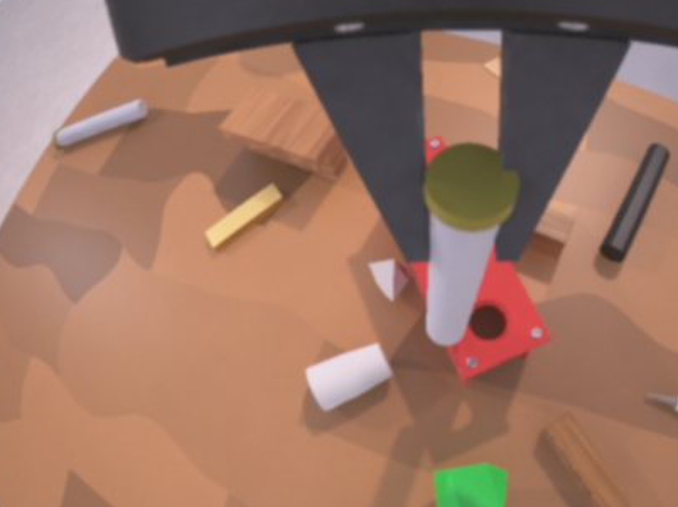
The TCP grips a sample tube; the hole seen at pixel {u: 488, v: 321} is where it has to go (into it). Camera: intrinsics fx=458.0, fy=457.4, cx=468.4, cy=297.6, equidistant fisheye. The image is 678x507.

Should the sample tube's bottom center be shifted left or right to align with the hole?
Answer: right

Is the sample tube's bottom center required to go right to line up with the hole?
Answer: yes

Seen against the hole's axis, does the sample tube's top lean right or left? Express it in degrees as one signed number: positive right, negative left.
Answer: 4

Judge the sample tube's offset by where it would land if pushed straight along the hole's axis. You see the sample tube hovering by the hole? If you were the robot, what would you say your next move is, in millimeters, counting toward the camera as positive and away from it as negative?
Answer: -7.4 mm

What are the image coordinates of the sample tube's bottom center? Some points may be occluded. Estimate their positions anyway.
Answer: (445, 327)

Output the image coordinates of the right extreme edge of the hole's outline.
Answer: (507, 323)

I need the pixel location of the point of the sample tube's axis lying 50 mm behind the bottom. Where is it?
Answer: (453, 286)

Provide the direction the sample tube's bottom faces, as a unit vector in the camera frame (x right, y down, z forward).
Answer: [-0.10, 0.34, 0.94]

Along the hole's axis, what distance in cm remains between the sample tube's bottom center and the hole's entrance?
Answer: Hard to tell from this far: probably 0.10 to 2.40 cm. A closer look would help.

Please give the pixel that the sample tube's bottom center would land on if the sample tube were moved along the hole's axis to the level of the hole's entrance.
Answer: (446, 332)

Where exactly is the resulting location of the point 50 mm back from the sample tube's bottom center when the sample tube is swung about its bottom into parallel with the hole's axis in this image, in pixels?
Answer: (443, 286)
